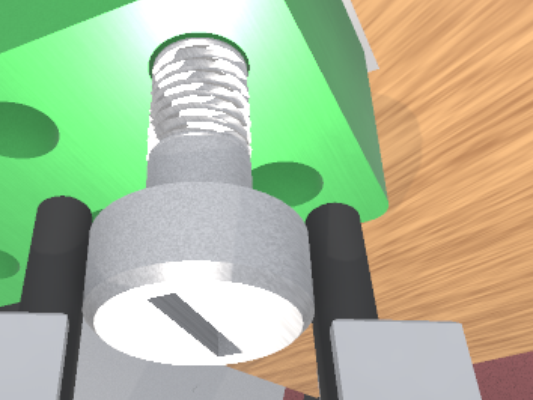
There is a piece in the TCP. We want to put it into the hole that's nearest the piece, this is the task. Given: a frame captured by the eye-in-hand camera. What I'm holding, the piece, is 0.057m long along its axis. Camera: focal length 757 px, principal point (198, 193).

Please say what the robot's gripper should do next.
It's lined up and straight, so guide it straight in.
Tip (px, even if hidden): (199, 69)
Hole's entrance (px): (198, 69)
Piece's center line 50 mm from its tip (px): (198, 289)
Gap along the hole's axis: 0 mm
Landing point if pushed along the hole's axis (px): (199, 68)
